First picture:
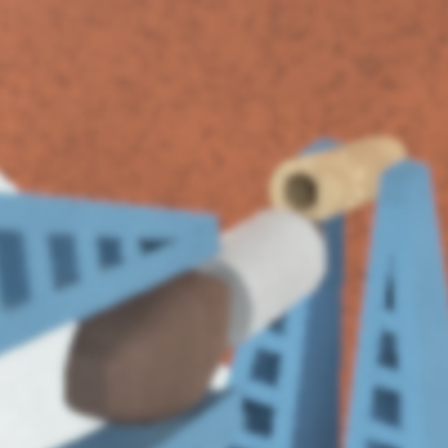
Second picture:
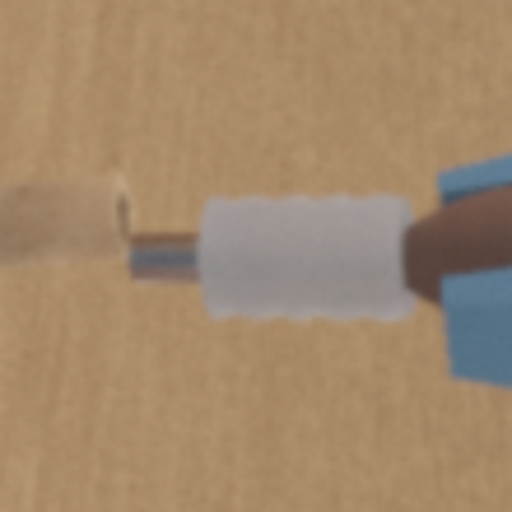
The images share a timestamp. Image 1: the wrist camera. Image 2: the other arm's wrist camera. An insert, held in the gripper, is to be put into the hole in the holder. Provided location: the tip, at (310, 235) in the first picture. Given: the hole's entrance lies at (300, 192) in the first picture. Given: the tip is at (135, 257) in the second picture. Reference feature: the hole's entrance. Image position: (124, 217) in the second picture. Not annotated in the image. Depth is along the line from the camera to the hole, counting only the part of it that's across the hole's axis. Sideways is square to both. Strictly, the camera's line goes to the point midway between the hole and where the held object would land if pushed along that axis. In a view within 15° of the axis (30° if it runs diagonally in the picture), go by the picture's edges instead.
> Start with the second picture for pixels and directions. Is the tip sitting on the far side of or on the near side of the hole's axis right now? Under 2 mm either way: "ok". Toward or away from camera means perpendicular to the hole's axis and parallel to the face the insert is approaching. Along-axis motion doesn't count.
Near side
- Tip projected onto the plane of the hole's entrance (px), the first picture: (316, 233)
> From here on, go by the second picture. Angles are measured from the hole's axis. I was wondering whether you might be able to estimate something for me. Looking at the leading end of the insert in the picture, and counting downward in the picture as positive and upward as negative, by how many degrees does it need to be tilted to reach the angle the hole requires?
+3.5°
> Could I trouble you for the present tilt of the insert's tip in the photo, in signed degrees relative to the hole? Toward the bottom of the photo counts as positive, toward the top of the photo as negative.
-3.5°
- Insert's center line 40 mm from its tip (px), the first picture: (117, 366)
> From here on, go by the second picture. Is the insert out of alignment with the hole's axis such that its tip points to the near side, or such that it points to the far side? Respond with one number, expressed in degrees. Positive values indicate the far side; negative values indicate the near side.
5.2
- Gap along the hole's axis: 1.5 mm
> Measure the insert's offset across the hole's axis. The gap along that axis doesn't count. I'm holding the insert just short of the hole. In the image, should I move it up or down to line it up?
up
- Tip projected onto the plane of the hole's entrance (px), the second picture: (117, 258)
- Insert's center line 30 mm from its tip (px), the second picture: (496, 257)
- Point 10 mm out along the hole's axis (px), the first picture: (258, 206)
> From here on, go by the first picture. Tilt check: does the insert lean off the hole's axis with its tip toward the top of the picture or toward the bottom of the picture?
Up
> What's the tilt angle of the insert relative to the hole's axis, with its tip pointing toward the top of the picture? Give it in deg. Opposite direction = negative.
6.2
